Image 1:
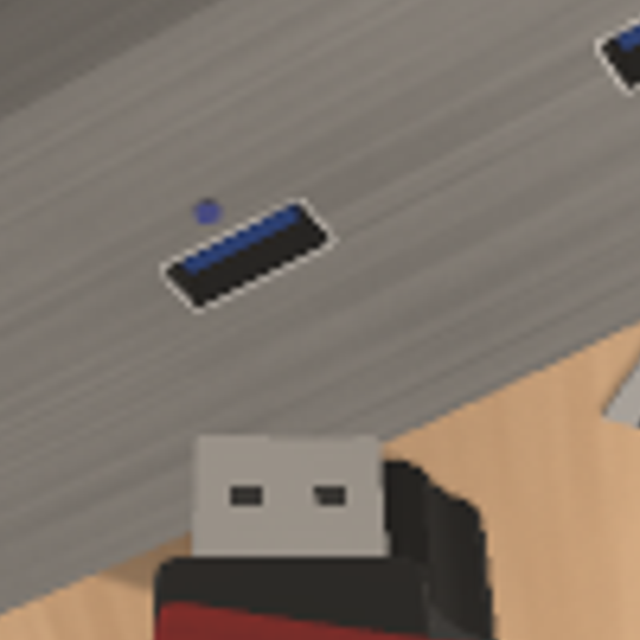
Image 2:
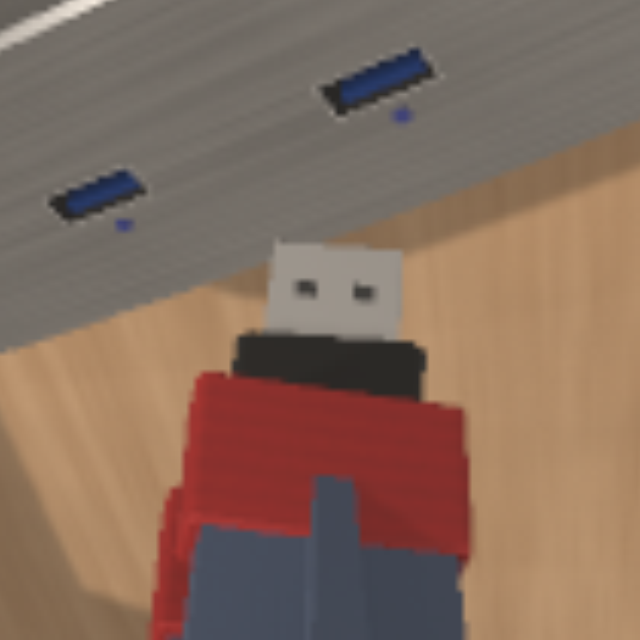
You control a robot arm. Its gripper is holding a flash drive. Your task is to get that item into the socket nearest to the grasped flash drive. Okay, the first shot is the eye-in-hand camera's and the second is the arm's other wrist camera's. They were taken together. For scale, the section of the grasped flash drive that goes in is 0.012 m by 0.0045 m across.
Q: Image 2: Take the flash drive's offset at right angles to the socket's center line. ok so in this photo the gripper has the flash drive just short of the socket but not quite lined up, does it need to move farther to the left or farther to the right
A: farther to the right

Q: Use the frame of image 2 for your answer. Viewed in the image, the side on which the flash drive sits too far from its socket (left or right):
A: Left

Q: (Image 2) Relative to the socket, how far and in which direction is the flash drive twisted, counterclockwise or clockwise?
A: It's twisted 33.9° clockwise.

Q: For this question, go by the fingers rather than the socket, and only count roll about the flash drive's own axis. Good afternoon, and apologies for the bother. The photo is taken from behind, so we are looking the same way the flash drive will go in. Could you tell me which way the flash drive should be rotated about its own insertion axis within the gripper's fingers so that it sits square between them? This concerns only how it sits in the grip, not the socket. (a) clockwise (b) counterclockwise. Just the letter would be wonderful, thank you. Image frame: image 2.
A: a

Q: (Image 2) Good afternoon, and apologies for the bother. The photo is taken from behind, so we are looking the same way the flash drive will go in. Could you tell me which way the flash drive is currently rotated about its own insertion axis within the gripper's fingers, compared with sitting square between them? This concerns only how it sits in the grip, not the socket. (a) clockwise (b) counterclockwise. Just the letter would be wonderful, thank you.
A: b

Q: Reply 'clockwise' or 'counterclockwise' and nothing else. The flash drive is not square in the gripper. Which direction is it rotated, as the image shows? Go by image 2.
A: counterclockwise

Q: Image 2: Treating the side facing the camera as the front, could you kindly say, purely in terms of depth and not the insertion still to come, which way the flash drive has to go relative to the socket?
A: Toward the front

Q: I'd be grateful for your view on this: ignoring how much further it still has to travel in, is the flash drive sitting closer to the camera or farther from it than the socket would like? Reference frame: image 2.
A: farther

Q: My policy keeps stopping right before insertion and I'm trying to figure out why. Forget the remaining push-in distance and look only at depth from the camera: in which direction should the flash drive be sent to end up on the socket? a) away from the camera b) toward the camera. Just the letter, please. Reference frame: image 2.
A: b
